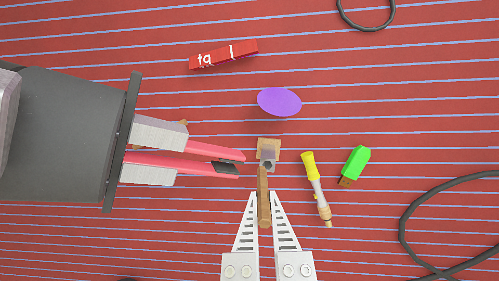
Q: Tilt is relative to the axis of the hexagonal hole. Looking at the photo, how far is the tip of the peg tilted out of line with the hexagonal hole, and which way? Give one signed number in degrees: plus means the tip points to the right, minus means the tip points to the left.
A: -5.4°

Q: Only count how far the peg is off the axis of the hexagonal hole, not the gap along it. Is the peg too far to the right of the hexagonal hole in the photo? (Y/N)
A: N

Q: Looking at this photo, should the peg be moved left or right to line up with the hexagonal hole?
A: It should be moved right.

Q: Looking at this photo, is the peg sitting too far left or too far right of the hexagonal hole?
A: It's sitting too far left.

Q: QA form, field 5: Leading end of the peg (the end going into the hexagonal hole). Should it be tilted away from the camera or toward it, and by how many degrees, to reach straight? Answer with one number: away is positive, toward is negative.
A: 8.3°
